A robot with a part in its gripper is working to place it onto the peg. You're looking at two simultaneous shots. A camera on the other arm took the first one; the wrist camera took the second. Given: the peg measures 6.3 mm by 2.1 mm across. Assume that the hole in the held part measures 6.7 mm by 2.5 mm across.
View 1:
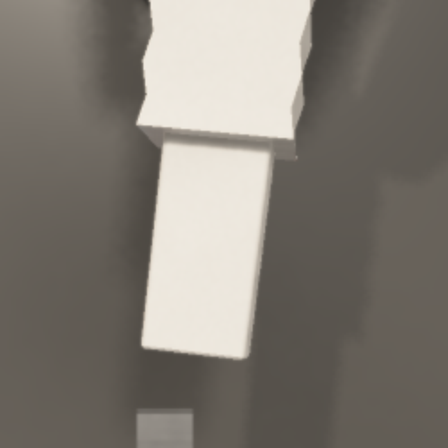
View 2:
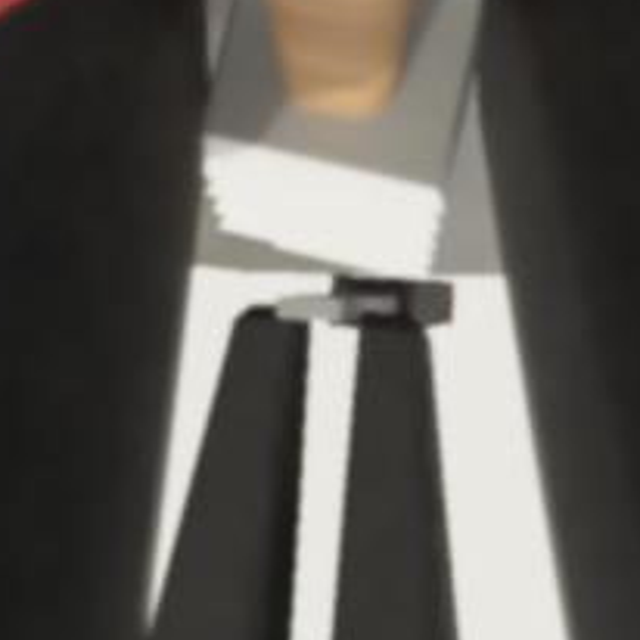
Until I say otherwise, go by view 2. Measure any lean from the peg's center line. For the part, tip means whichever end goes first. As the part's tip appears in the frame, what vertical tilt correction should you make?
Tip tilted up
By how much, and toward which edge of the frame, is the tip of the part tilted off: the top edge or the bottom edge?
9° toward the bottom edge
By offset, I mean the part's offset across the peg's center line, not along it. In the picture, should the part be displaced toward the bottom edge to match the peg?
Yes
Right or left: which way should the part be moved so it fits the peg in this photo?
left
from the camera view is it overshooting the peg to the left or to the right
to the right
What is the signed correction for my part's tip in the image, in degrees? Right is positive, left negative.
7°
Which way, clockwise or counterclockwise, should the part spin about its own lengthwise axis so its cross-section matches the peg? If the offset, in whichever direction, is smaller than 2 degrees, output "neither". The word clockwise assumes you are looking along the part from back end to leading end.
Counterclockwise
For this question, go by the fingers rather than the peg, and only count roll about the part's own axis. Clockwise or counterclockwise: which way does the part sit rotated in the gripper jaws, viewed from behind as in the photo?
Clockwise
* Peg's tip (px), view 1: (164, 411)
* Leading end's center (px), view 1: (196, 353)
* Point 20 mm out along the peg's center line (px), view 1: (164, 230)
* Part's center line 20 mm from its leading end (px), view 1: (216, 180)
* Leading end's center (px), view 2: (346, 219)
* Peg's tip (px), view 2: (308, 308)
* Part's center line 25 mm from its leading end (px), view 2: (345, 159)
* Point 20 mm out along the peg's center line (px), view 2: (273, 311)
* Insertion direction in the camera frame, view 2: [0.15, 0.19, 0.97]
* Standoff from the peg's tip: 0.49 cm
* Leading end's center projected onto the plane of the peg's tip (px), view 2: (353, 221)
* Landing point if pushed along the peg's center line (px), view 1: (195, 392)
